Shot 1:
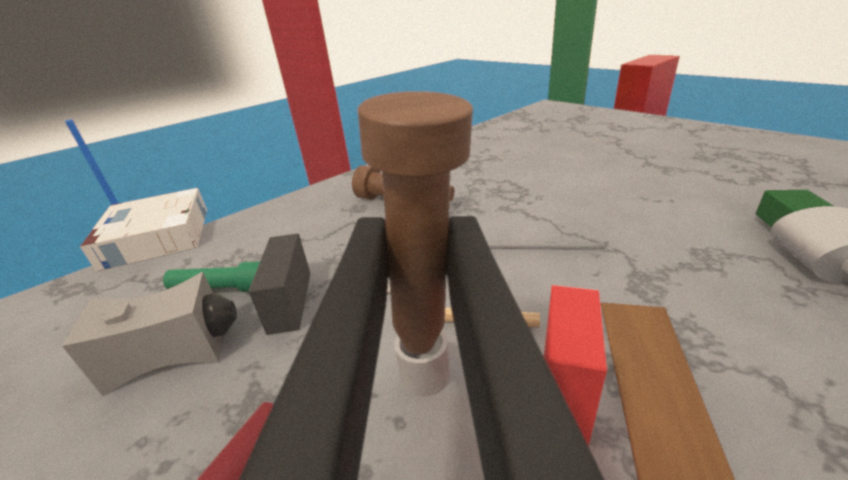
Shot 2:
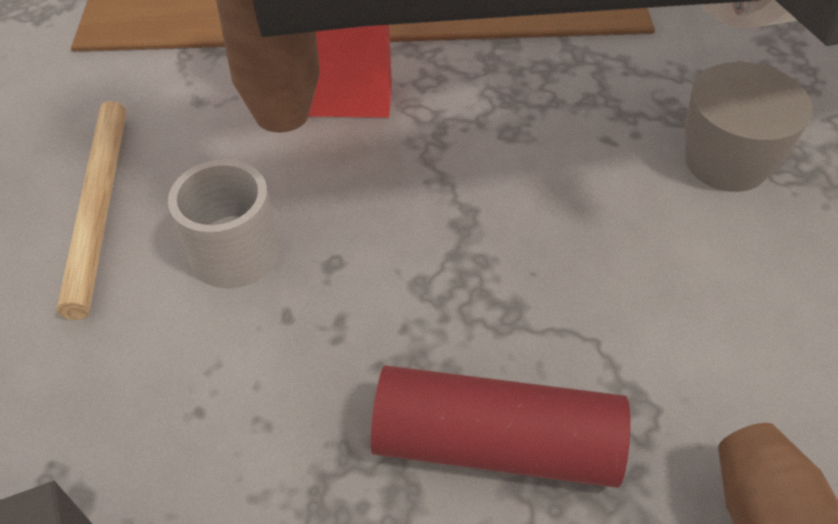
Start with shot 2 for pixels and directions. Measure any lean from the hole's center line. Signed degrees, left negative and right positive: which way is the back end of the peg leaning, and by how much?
+2°
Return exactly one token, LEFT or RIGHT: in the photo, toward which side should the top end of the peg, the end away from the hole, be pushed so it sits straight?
LEFT
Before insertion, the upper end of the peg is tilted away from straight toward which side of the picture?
Right
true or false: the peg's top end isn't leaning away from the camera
false
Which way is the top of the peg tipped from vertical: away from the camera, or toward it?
away
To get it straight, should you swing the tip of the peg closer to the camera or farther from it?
farther
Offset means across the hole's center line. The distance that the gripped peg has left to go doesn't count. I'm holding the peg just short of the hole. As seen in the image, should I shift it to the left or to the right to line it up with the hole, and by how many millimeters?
To the left, 19.2 mm
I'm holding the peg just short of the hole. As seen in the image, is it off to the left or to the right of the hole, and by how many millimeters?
To the right, 19.2 mm
